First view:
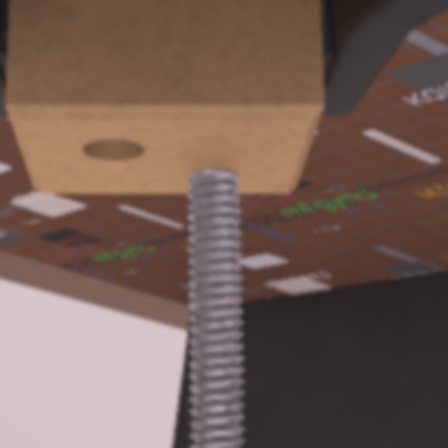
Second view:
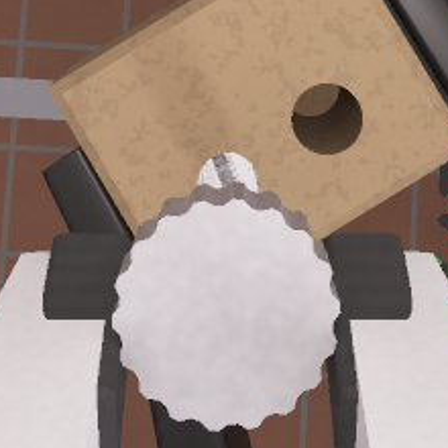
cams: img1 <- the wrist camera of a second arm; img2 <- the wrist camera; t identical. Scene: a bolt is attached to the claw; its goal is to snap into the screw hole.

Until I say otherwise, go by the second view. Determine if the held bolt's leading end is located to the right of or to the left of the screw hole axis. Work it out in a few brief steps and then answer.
Leading end at x=227, y=181, screw hole at x=327, y=119
Gap along the axis ≈ 2.9 mm
Pushed straight in, it lands at x=227, y=175
Its miss has a component of 99.4 px left
Scale that way ≈ 10.04 px/mm
Offset = 99.4 / 10.04 = 9.9 mm
Final answer: left
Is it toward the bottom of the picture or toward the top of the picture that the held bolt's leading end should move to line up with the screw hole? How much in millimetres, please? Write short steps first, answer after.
Leading end at x=227, y=181, screw hole at x=327, y=119
Gap along the axis ≈ 2.9 mm
Pushed straight in, it lands at x=227, y=175
Its miss has a component of 56.7 px toward the bottom of the picture
Scale that way ≈ 10.13 px/mm
Offset = 56.7 / 10.13 = 5.6 mm
Final answer: 5.6 mm up
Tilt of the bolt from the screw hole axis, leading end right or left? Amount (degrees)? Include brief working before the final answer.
Leading end at x=227, y=181
30 mm back along its center line: x=226, y=258
If it were straight, that would be at x=228, y=260
The difference has a component of 1.2 px left
At about 13.54 px/mm, that's 1.2 / 13.54 = 0.1 mm
Its back end leans asin(0.1 / 30) = 0° that way
Final answer: 0°
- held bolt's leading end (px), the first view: x=214, y=175
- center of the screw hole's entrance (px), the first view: x=113, y=150
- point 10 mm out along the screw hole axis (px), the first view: x=112, y=235
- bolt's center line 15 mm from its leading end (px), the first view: x=215, y=305
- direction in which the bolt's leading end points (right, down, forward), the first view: [0.00, -0.97, 0.26]
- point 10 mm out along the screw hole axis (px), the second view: x=335, y=135
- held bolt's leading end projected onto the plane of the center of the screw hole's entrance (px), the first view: x=213, y=151
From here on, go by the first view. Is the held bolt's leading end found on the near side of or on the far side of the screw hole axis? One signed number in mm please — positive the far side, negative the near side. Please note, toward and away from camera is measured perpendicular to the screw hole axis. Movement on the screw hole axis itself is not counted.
0.3
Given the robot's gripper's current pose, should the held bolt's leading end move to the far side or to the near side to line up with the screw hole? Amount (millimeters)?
0.3 mm to the near side
